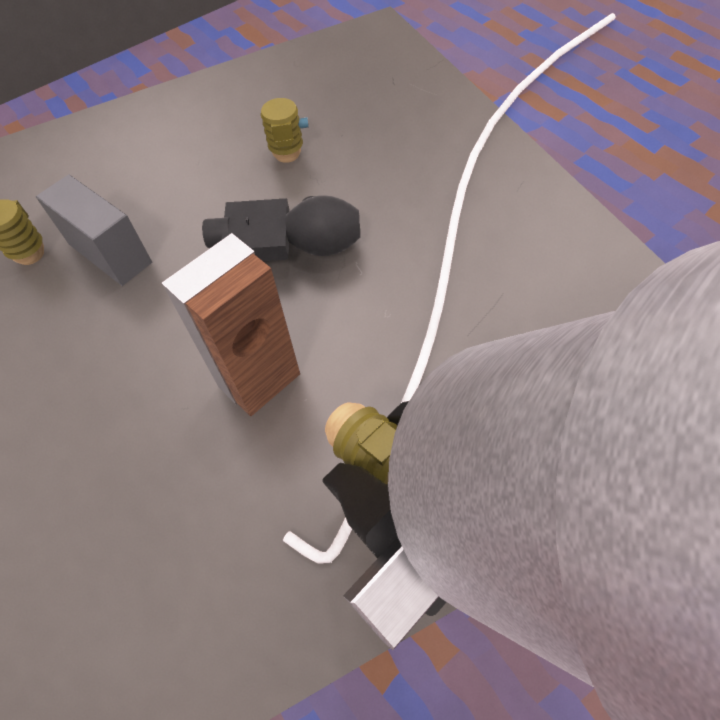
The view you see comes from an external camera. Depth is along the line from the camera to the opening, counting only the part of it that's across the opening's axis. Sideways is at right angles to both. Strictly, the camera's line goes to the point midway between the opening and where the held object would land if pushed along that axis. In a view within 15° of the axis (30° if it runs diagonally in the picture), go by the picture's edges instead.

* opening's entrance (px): (251, 337)
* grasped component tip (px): (340, 420)
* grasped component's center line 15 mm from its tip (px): (368, 442)
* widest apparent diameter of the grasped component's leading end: 41 px
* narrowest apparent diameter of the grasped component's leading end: 21 px
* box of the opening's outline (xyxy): [232, 318, 269, 356]
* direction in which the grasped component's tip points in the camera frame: [-0.68, -0.48, 0.56]
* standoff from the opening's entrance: 52.2 mm
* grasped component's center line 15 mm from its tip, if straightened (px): (369, 445)
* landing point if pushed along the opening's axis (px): (252, 340)
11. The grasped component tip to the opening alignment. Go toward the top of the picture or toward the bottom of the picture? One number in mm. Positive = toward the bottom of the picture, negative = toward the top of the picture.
-0.5
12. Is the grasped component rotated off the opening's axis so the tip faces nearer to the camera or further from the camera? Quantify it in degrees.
10.9° further
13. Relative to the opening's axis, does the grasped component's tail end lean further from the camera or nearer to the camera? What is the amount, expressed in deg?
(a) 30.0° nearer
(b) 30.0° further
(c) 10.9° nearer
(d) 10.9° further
c
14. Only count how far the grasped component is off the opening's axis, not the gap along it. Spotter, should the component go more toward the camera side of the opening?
Yes
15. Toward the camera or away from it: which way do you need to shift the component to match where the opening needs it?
Toward
